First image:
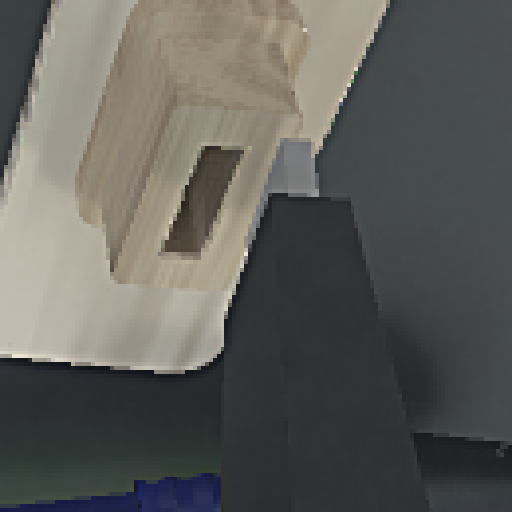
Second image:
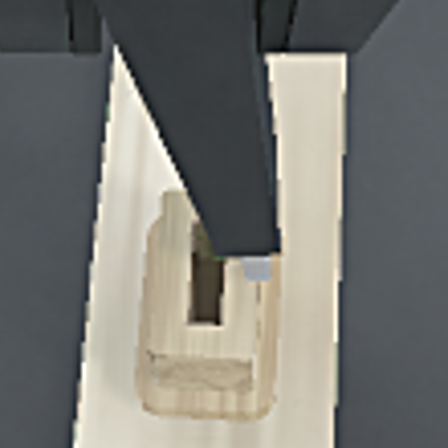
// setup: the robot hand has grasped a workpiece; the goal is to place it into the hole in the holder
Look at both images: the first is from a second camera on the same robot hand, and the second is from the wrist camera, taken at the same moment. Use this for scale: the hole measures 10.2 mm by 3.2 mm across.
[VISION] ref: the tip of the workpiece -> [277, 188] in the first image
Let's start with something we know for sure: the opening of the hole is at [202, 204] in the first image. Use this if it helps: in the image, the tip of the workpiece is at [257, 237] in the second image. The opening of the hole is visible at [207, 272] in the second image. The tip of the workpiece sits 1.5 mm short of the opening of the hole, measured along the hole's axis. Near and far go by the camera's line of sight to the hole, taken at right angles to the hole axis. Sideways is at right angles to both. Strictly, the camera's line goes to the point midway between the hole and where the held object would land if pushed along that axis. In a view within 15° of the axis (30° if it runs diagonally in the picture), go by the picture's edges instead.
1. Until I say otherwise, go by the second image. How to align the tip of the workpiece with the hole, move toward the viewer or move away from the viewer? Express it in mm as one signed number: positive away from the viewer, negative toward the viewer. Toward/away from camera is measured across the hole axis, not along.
-2.8
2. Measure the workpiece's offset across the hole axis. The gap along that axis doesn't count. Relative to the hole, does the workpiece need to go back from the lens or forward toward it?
Forward toward the lens, 2.8 mm.
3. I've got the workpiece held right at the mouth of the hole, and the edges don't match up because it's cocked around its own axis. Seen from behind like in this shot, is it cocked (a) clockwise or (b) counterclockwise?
b
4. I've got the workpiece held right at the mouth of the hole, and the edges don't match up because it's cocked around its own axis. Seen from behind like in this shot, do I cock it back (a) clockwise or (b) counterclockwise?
a
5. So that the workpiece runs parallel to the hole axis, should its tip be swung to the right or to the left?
left
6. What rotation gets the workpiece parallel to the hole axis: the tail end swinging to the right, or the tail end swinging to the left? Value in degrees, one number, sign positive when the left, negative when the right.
-6
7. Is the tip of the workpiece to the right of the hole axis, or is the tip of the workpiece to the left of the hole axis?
right
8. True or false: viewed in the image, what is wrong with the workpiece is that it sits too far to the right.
True
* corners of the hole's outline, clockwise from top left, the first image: [205, 147], [245, 151], [200, 257], [162, 253]
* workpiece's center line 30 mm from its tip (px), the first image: [304, 466]
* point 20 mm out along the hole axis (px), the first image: [240, 378]
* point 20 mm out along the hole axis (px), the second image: [201, 179]
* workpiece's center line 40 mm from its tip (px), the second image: [200, 7]
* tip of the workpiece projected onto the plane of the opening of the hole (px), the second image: [257, 244]
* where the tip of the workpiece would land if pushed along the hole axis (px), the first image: [274, 176]
